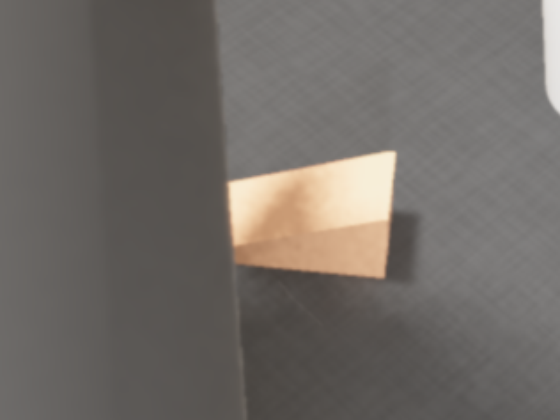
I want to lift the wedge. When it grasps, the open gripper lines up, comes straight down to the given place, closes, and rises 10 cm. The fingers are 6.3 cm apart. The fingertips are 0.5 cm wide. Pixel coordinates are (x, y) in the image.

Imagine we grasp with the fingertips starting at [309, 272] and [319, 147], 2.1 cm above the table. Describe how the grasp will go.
It's held firmly, and lifts cleanly.
